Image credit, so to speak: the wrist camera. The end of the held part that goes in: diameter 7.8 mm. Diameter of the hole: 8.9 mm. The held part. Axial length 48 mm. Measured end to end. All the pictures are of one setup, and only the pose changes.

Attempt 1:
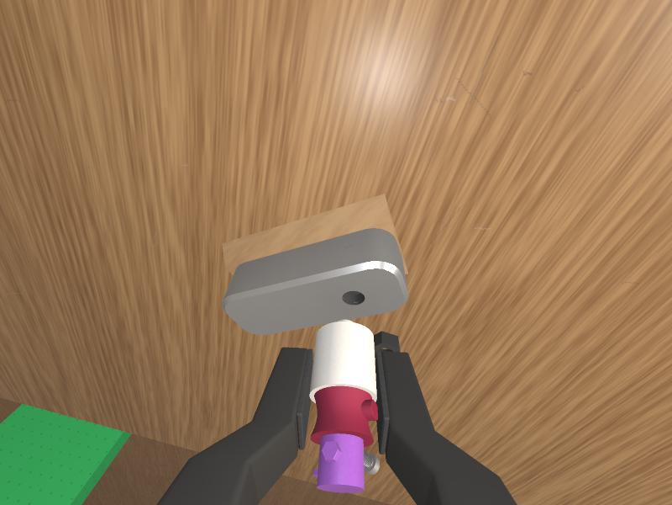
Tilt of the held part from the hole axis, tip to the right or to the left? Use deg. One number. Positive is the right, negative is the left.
0
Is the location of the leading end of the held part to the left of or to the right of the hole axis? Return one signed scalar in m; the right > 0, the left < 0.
-0.0031
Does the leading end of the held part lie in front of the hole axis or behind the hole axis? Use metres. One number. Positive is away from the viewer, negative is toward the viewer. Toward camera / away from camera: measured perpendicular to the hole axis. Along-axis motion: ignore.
0.0012
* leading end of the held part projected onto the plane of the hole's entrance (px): (345, 299)

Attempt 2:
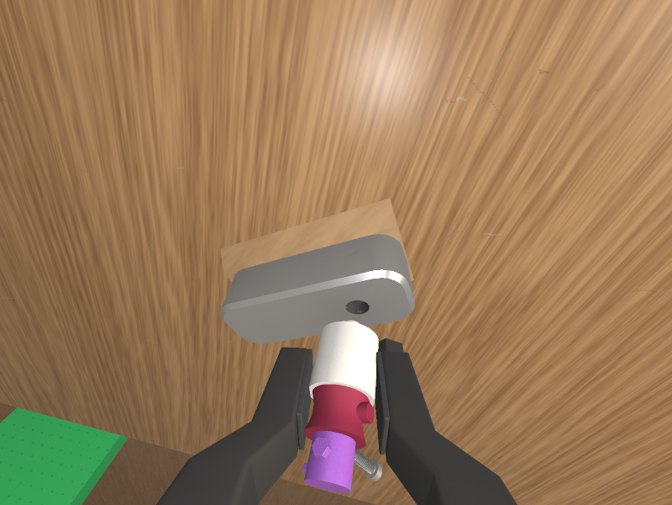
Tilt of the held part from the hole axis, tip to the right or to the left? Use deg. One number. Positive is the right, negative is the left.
7
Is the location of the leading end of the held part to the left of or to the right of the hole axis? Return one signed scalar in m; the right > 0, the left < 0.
-0.0022
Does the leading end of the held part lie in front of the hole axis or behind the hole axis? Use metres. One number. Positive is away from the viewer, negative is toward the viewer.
0.0026
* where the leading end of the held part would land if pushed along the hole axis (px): (351, 311)

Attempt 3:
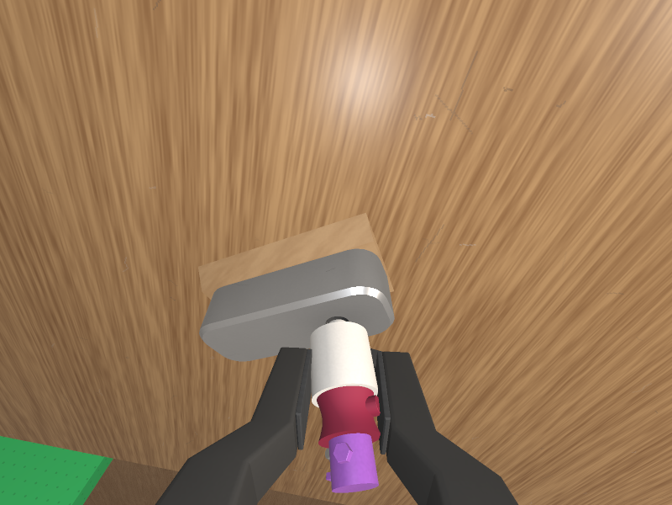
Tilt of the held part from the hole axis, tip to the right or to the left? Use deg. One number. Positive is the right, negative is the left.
-5
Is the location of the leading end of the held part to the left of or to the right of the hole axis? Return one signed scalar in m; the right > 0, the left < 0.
-0.0001
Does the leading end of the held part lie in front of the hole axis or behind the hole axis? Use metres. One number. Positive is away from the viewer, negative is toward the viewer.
-0.0018
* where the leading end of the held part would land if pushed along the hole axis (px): (337, 320)

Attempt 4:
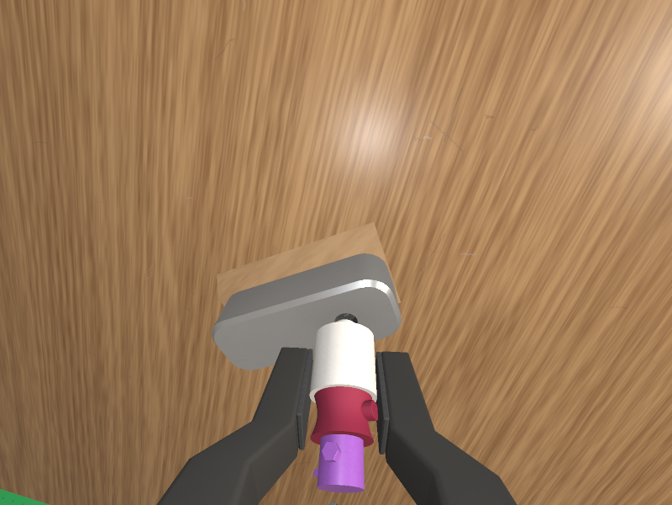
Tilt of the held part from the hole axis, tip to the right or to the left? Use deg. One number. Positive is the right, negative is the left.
1
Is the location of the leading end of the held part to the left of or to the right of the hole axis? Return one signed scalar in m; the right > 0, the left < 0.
-0.0004
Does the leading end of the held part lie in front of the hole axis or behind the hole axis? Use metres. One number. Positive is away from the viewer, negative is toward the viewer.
-0.0037
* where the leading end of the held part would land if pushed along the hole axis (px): (345, 314)

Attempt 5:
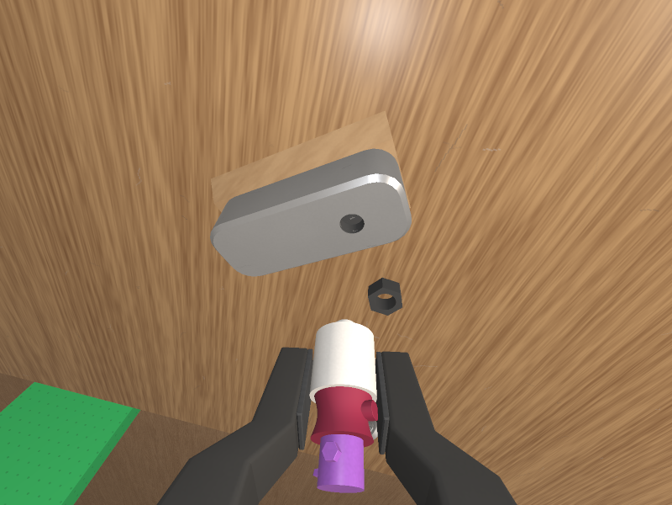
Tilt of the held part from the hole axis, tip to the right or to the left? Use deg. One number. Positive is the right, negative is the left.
0
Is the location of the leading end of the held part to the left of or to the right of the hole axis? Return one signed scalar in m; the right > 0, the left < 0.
-0.0021
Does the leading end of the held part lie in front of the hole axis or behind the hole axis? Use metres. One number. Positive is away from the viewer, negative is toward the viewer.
0.0280
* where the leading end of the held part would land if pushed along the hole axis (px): (346, 274)

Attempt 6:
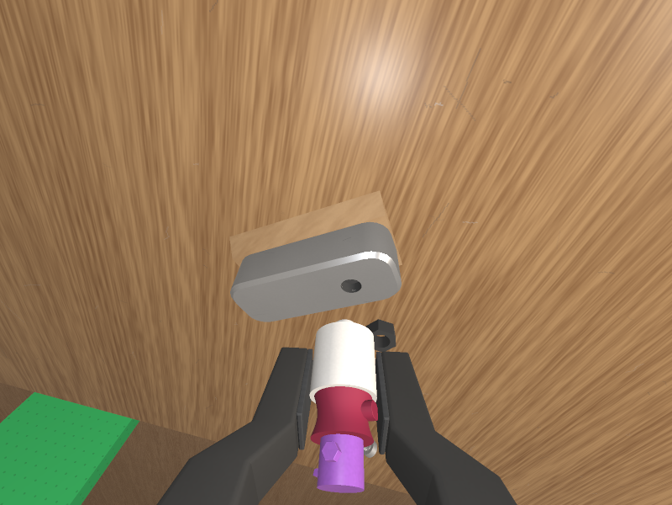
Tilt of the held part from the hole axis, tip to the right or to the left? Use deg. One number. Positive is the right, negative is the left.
0
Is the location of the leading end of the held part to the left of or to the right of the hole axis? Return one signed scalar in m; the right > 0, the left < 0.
-0.0021
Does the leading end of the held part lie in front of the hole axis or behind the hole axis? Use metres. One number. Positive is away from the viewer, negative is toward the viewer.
-0.0038
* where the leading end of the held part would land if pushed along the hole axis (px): (346, 280)

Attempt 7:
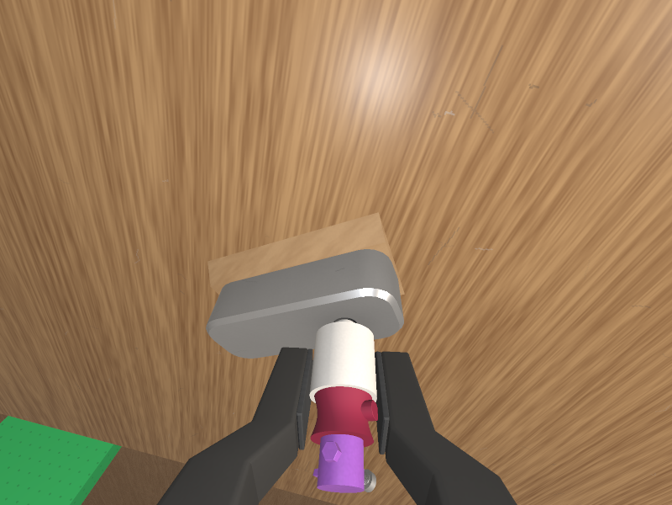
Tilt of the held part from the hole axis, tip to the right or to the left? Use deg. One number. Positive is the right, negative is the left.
0
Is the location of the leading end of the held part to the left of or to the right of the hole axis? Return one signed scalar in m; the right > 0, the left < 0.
0.0000
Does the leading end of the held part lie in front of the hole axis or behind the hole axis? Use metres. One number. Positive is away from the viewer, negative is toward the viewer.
0.0000
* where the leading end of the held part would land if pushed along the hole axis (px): (345, 324)
